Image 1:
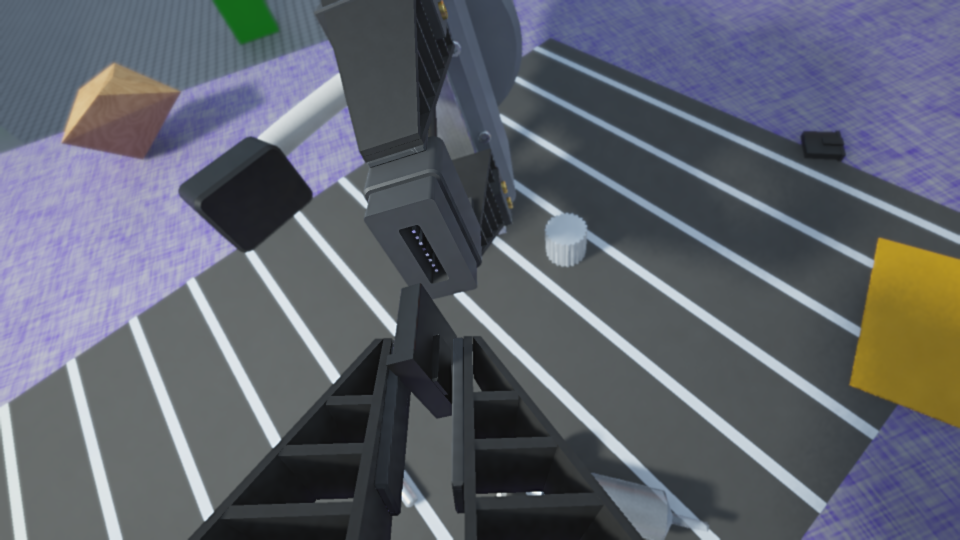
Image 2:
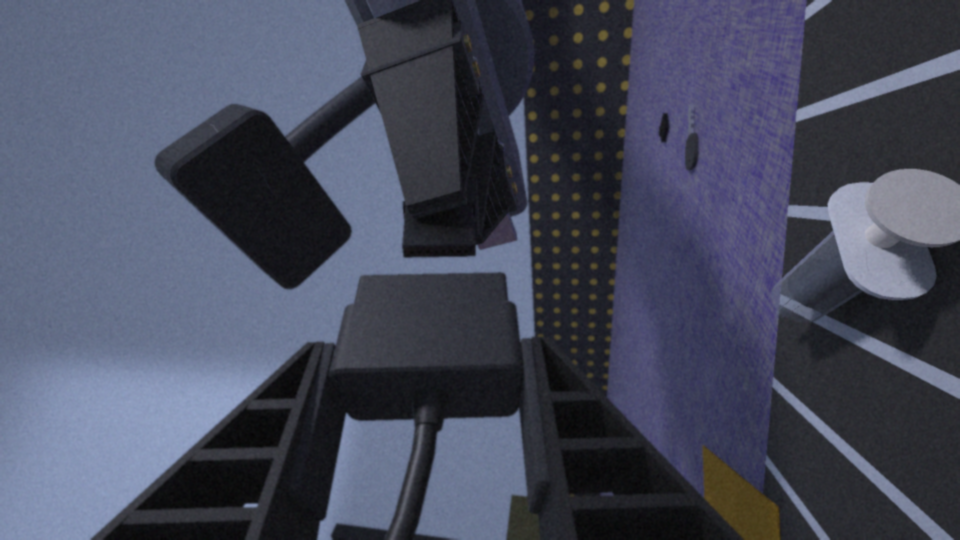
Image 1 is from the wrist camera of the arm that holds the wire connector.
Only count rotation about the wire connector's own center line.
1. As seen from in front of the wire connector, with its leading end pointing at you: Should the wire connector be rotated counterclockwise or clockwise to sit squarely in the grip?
counterclockwise

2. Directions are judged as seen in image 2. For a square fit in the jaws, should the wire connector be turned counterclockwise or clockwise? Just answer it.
counterclockwise
